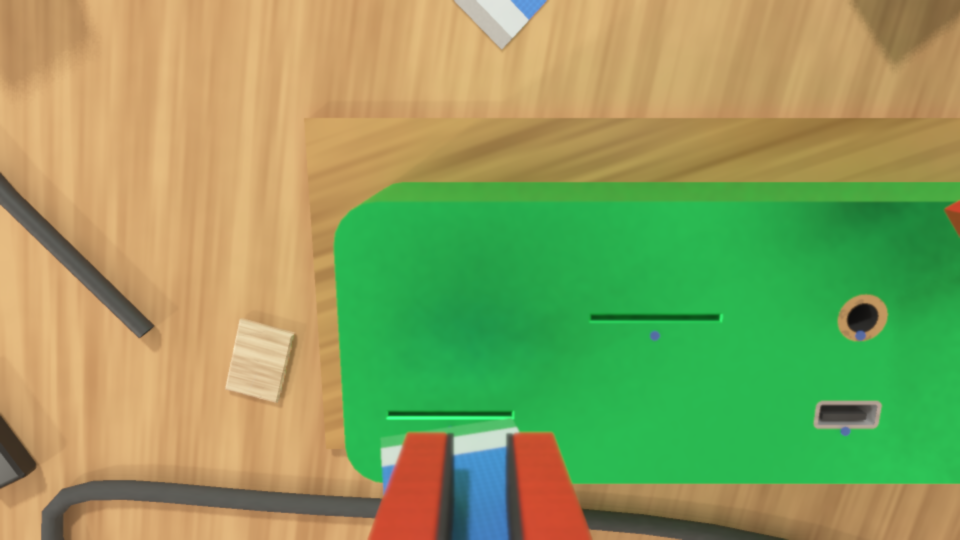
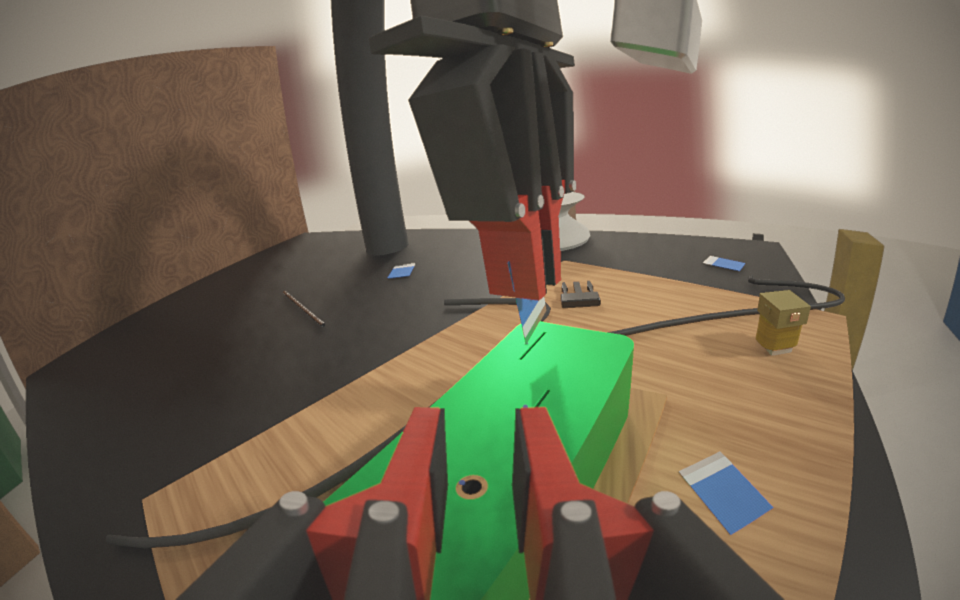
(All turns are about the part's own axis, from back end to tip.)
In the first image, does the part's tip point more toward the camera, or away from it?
Away
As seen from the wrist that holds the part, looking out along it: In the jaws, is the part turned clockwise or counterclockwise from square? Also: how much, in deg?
Counterclockwise, 4°
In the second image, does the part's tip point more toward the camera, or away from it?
Away
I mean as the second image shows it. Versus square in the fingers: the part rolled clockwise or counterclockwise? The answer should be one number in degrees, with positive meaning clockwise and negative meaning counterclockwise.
-4
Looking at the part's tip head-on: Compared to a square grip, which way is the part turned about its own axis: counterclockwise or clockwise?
Clockwise
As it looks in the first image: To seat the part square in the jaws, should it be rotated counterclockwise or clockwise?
Clockwise
